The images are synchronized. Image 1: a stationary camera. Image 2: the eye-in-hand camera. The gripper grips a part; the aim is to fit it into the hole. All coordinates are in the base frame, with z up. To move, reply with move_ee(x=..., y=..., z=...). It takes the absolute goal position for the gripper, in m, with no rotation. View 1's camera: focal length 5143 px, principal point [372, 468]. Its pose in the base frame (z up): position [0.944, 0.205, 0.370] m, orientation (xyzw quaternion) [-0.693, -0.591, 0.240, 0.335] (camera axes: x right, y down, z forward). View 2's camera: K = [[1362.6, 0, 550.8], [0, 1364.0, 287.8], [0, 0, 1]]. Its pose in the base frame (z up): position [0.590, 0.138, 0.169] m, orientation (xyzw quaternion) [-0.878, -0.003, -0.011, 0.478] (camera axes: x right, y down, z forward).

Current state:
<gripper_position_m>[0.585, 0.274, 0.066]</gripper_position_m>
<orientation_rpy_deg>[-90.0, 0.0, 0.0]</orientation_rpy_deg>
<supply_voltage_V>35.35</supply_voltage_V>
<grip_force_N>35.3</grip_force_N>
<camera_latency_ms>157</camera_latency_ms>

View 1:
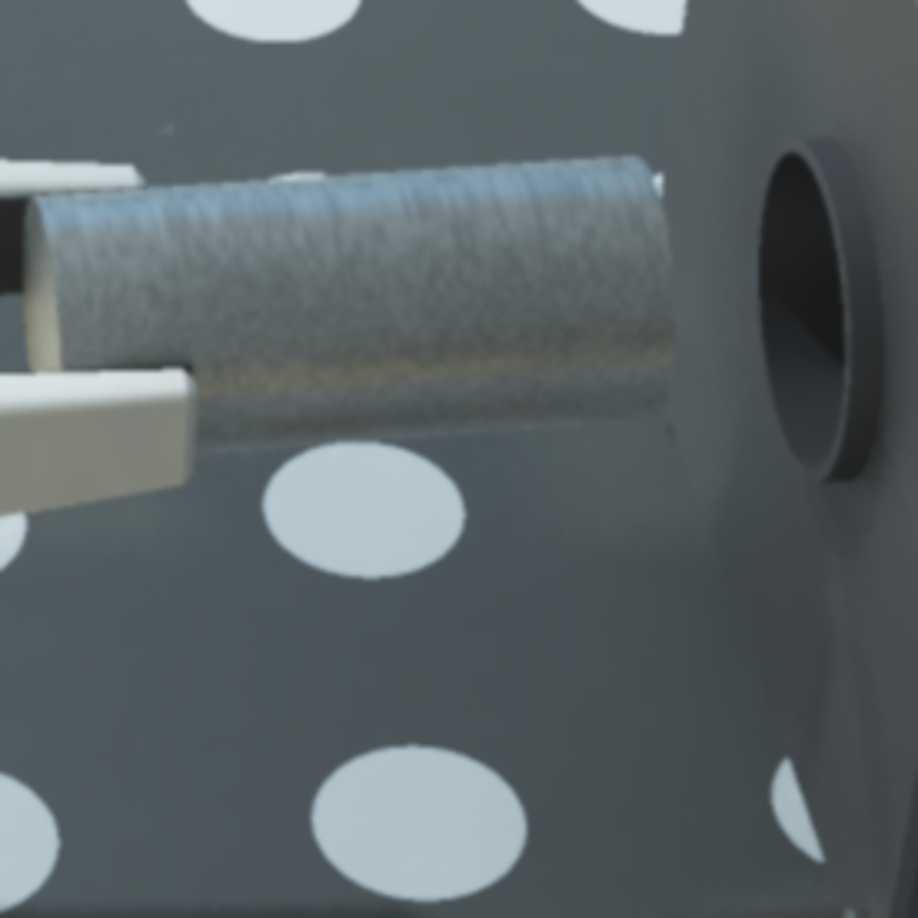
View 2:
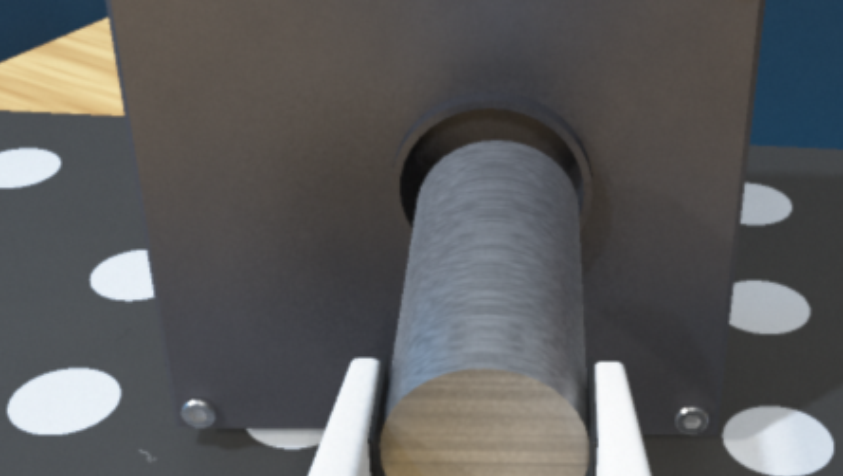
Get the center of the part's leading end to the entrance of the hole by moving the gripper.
move_ee(x=0.584, y=0.290, z=0.060)
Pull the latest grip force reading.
35.3 N
